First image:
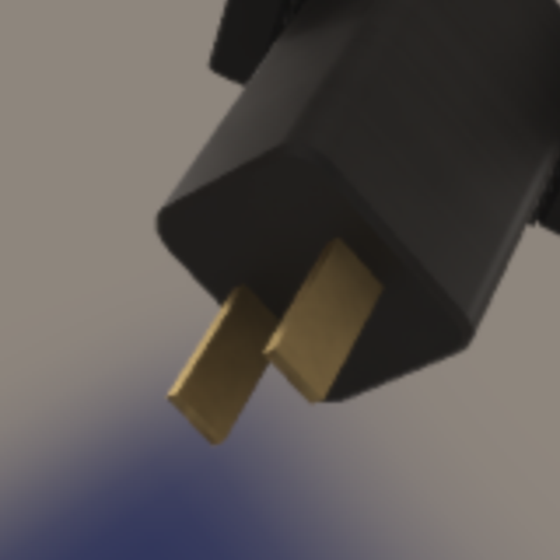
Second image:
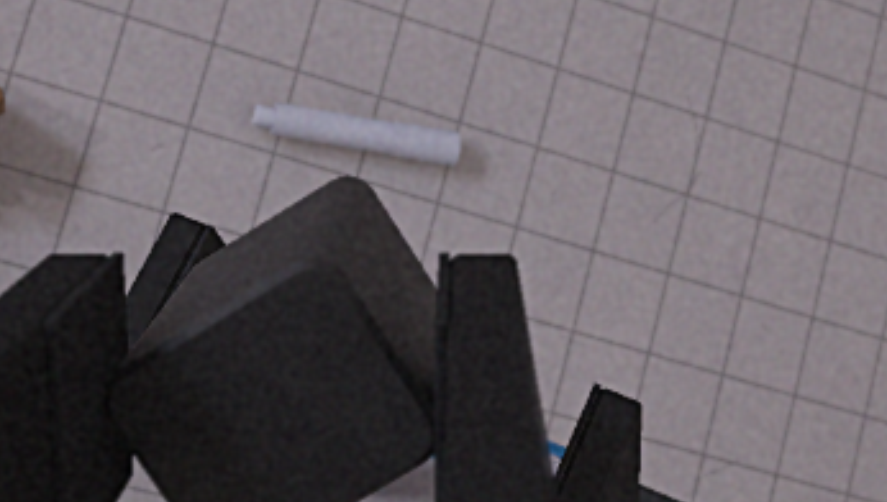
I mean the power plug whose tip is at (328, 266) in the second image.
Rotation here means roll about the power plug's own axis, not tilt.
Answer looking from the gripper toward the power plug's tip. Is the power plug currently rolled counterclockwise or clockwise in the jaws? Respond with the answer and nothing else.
Counterclockwise
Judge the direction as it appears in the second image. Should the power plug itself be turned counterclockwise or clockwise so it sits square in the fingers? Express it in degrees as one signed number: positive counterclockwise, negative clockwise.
-32
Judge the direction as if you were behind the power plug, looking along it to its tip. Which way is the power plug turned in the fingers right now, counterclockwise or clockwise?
Counterclockwise
